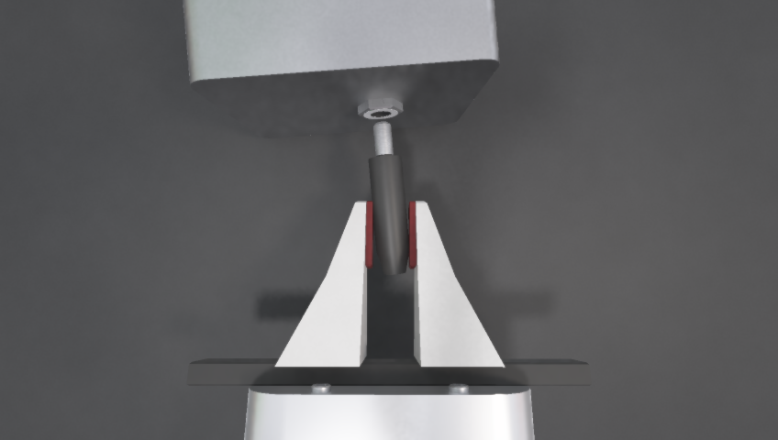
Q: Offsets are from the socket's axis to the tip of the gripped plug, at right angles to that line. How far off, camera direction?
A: 5.5 mm too far from the camera.
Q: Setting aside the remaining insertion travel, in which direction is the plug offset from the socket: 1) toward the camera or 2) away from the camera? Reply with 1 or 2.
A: 2
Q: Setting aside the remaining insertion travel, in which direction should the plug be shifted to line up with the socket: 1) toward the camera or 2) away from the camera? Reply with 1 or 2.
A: 1
